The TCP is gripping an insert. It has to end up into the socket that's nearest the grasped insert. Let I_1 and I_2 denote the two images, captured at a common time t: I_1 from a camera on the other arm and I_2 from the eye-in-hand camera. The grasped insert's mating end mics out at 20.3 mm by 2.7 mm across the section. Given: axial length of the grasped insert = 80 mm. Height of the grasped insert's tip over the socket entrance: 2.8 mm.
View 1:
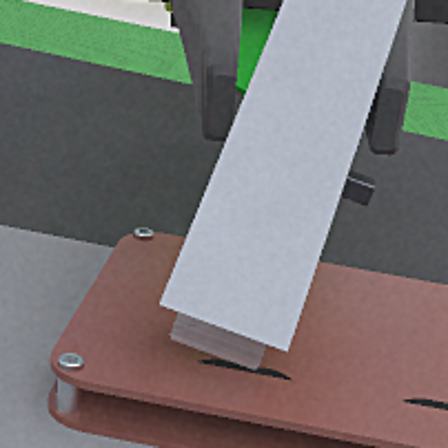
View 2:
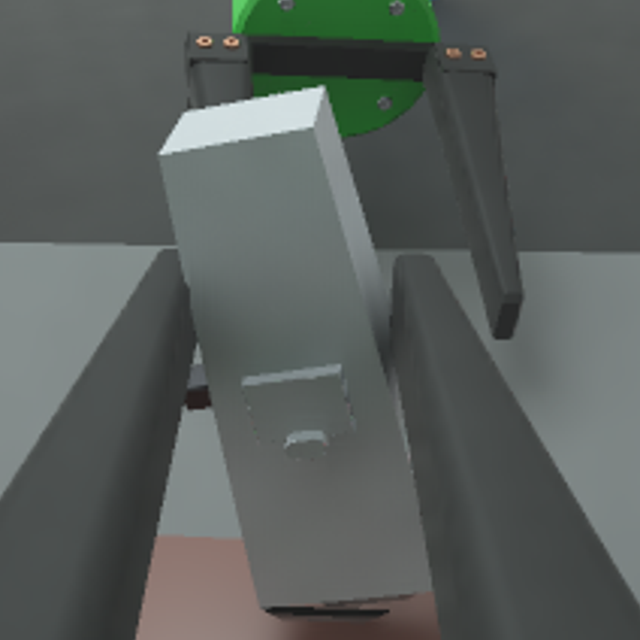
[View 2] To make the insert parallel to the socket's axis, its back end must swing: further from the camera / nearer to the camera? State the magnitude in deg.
further, 3.3°
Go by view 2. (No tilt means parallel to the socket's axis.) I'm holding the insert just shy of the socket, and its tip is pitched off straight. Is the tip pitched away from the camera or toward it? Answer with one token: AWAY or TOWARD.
AWAY
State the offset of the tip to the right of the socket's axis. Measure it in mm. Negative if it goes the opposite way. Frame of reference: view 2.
7
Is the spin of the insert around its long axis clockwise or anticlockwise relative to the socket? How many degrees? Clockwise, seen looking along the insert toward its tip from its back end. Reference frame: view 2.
clockwise, 0.3°
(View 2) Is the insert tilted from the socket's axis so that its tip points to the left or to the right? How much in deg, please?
right, 10.5°
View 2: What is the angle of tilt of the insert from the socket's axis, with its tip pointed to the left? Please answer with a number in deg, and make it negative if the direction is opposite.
-10.5
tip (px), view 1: (213, 352)
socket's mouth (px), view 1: (245, 367)
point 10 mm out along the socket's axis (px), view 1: (252, 326)
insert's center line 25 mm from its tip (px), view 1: (253, 246)
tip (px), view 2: (369, 597)
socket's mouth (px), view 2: (323, 614)
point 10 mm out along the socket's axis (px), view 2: (321, 566)
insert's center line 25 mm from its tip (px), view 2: (336, 475)
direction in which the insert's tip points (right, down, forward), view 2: [0.22, 0.89, 0.39]
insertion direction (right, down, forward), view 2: [0.04, 0.94, 0.35]
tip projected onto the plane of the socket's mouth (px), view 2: (369, 611)
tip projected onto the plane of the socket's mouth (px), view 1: (211, 363)
